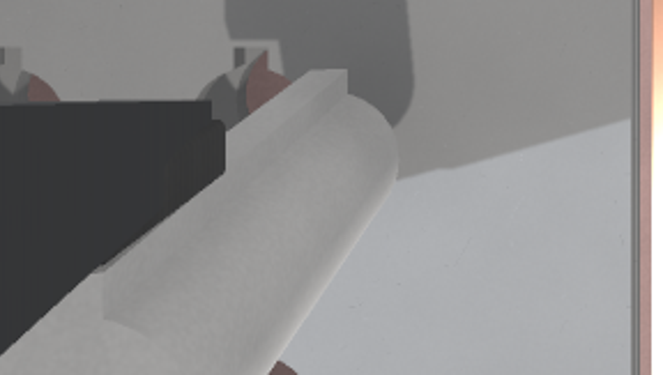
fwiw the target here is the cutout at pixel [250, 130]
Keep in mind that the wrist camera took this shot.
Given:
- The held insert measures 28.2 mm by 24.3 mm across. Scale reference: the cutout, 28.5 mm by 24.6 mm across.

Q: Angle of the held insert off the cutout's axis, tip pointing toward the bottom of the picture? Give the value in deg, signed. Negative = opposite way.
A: 1
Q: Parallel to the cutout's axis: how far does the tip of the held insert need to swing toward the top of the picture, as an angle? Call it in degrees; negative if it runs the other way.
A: 1
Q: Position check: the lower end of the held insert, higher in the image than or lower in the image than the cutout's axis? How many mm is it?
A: 0.2 mm higher
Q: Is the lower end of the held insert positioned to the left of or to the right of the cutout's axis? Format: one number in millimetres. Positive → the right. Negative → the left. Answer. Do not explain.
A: 21.4
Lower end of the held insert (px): (328, 161)
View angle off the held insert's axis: 26°
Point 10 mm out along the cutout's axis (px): (223, 150)
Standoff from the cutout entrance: 15.3 mm
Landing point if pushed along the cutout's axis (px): (361, 129)
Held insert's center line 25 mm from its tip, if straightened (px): (257, 228)
